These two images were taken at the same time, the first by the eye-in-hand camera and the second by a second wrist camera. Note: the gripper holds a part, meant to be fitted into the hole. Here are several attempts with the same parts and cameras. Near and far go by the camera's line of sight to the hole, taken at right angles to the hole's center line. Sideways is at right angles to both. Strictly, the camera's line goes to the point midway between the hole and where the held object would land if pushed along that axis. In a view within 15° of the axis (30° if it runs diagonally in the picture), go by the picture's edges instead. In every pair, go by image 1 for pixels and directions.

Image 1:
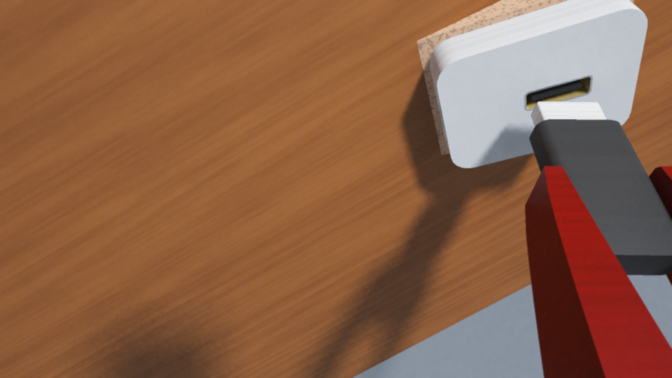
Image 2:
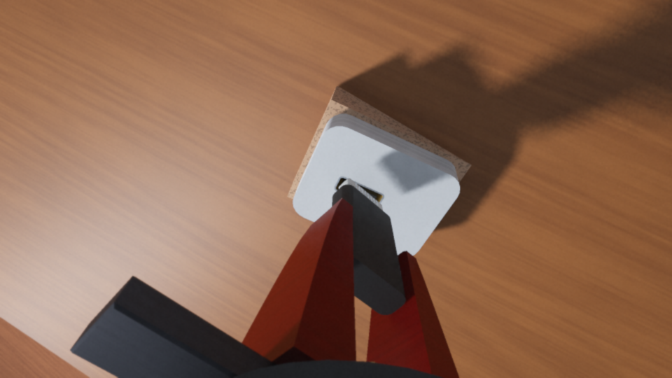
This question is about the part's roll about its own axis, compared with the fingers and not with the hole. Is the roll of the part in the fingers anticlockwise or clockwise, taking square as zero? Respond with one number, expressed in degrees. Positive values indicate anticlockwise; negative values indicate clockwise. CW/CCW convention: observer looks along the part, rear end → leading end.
0
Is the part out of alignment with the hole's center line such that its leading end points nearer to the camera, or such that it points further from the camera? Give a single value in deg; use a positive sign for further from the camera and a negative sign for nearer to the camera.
-3
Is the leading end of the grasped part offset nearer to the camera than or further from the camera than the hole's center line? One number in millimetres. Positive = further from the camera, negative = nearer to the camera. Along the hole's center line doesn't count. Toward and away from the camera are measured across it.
1
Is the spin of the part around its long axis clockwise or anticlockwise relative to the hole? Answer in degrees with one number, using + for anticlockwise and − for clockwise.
-19

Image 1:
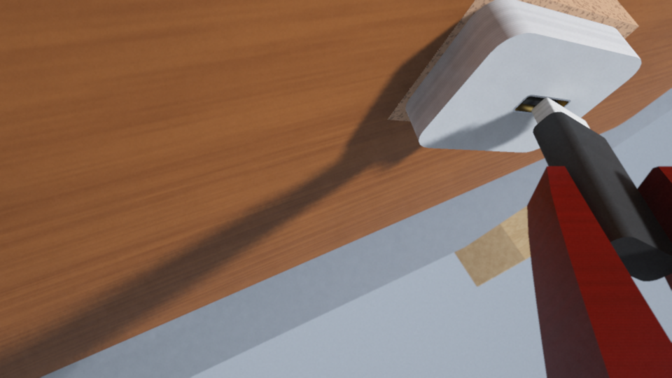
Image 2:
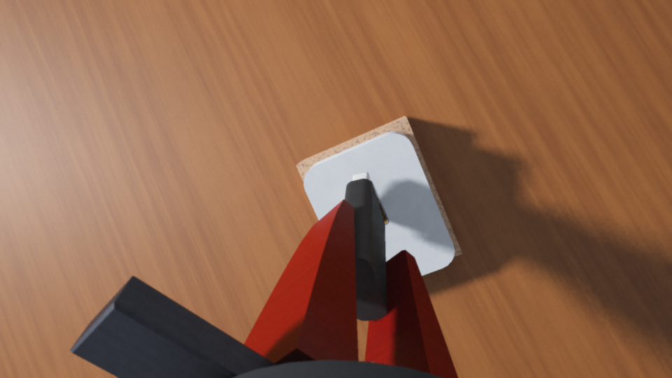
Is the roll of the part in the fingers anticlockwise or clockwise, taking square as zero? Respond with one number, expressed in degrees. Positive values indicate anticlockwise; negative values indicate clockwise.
-31
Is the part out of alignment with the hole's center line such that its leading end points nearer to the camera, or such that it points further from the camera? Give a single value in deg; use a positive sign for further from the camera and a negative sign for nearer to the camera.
20
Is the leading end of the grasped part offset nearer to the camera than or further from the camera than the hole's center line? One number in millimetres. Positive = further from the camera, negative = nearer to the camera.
5
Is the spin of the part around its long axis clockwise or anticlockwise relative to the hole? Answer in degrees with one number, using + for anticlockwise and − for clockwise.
-9

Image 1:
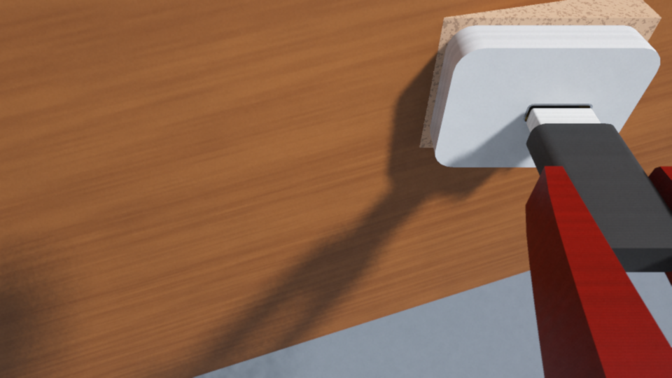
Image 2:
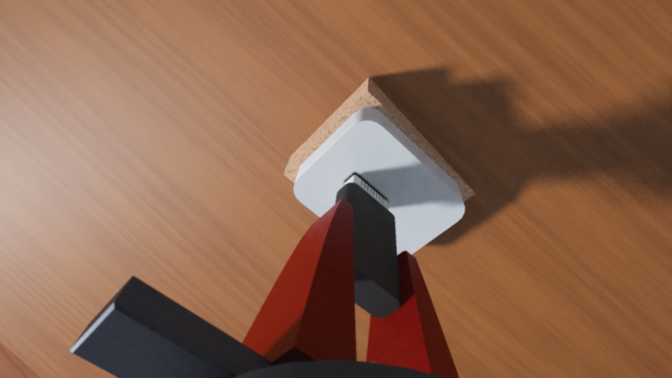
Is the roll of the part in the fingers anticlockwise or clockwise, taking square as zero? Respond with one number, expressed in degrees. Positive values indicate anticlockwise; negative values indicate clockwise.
0
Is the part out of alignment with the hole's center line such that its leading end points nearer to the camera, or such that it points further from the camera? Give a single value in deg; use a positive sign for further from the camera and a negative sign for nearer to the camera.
0
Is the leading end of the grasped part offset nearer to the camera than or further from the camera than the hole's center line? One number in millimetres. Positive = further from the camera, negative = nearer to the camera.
0
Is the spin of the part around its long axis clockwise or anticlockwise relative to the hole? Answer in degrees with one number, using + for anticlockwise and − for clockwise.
0
